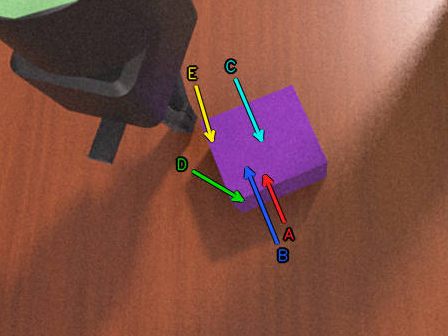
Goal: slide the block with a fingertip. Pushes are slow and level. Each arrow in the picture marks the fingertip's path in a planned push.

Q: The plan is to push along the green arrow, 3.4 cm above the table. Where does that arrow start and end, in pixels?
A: From [193, 171] to [241, 199]

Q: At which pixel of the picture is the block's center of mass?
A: [266, 151]

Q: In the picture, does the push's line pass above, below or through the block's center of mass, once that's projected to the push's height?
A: Below it

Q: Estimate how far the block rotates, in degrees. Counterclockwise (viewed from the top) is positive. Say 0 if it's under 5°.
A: 22
